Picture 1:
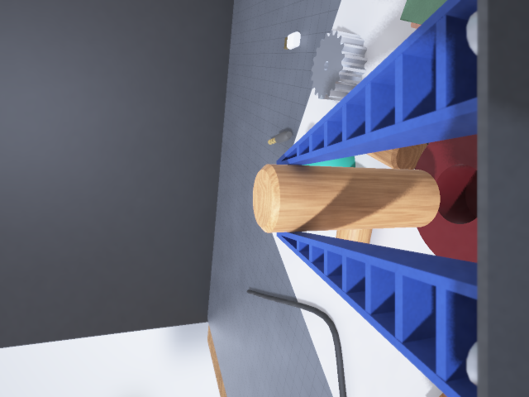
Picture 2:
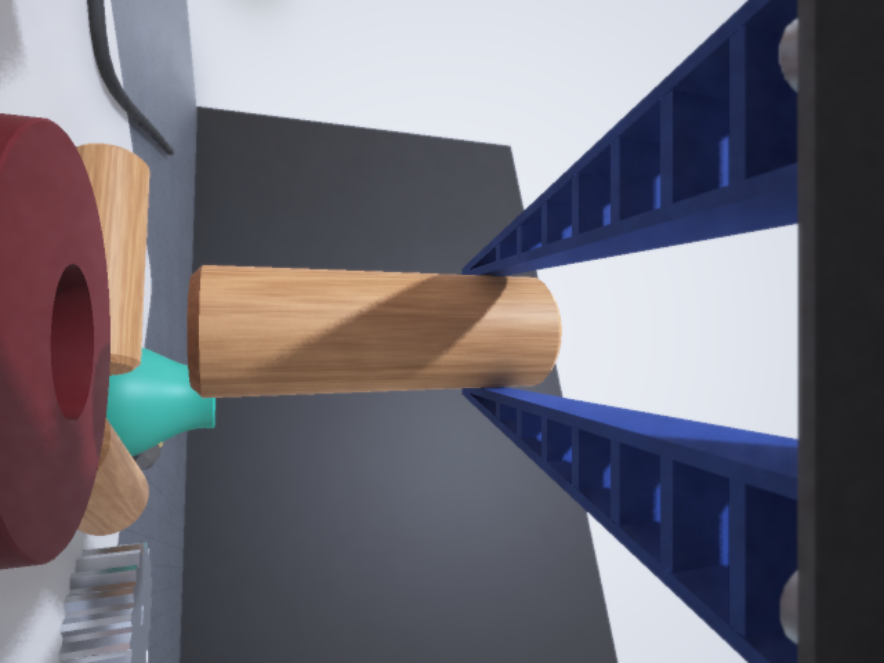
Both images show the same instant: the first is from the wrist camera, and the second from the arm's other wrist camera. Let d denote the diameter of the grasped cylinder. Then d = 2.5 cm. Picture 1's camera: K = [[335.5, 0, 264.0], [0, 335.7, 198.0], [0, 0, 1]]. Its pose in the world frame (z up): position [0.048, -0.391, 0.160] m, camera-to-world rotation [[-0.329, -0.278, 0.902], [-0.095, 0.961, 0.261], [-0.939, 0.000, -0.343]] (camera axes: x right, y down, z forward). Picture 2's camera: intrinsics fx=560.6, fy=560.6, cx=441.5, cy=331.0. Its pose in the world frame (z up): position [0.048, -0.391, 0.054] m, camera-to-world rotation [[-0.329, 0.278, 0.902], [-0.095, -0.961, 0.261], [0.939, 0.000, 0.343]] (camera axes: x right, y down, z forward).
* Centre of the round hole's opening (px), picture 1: (458, 194)
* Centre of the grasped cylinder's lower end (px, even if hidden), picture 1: (419, 198)
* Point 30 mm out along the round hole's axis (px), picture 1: (404, 193)
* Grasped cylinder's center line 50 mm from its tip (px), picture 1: (318, 198)
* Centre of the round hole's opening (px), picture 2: (75, 342)
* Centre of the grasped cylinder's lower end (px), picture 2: (191, 331)
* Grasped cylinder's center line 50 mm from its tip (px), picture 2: (442, 331)
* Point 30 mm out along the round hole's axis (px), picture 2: (261, 341)
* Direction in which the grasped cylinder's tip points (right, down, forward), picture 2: [-0.94, 0.00, -0.34]
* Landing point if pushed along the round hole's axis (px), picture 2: (81, 331)
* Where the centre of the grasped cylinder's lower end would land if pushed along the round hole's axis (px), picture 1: (450, 198)
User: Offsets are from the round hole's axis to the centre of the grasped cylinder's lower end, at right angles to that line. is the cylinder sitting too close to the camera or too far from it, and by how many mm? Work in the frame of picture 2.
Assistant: too far from the camera, 4.1 mm
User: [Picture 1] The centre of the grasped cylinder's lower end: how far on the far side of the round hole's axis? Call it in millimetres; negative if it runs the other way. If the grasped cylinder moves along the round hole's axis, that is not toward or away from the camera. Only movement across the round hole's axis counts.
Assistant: 4.1
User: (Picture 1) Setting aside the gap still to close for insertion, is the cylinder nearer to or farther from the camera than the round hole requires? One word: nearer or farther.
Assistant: farther
